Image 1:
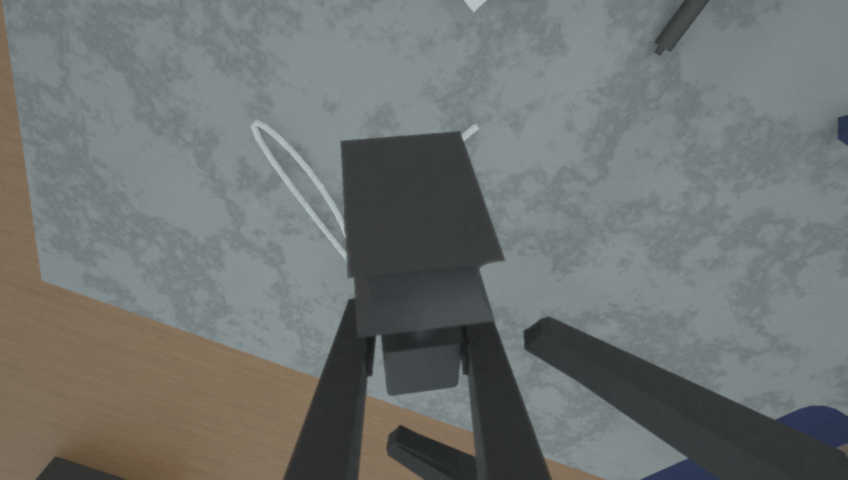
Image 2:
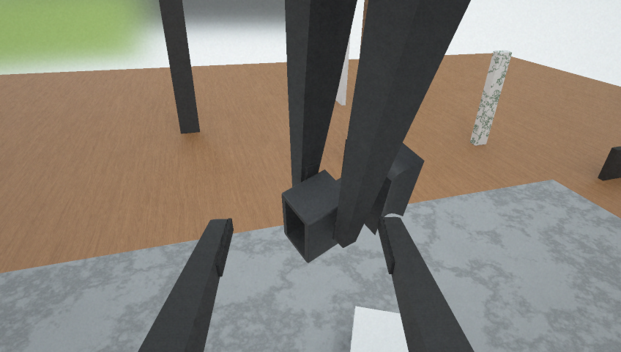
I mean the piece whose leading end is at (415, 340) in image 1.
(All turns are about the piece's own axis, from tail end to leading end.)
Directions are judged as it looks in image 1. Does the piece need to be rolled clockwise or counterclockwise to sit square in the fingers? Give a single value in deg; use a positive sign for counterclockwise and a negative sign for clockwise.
-8
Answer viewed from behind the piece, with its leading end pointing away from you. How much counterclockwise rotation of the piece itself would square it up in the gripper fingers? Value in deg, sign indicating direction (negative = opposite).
-8
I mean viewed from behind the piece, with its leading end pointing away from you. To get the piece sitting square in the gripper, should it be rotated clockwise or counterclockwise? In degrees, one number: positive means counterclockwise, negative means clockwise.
-8
